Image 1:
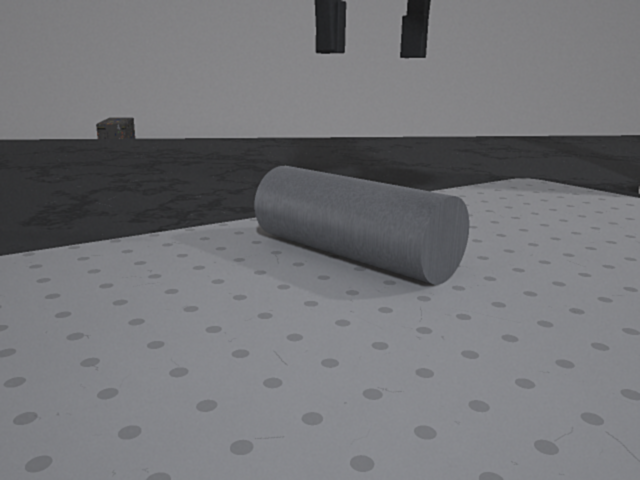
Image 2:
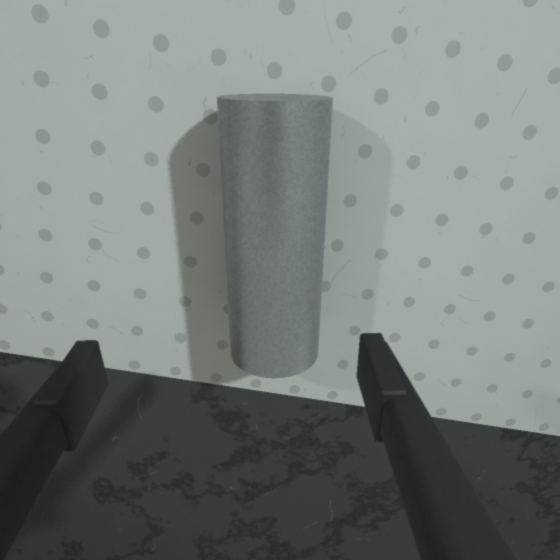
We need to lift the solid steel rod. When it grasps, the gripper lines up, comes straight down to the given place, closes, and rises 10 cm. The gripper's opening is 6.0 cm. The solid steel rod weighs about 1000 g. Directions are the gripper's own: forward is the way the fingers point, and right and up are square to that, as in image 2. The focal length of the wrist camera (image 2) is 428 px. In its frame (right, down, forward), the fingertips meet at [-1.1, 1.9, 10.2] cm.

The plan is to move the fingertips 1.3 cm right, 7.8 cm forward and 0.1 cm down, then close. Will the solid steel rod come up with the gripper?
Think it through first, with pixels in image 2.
Open fingertips: [202, 242] and [352, 239]
Their height above the table: 2.0 cm
Way in: clear.
The fingers overlap it by 2.0 cm from their tips.
Width at the pads: 3.9 cm
Once gripped, the pads press on it about 5° from head-on.
Weight: about 1000 g
Center of mass: [274, 240], 0.1 cm horizontally from the middle of where it's gripped
The pads can hold that.
Answer: Yes

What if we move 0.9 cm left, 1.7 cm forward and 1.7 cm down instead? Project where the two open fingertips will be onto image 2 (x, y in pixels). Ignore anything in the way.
[104, 373] and [312, 368]

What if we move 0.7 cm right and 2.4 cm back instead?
[101, 443] and [421, 433]

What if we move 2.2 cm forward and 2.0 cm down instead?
[143, 370] and [340, 365]

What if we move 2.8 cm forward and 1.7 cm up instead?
[126, 249] and [343, 244]
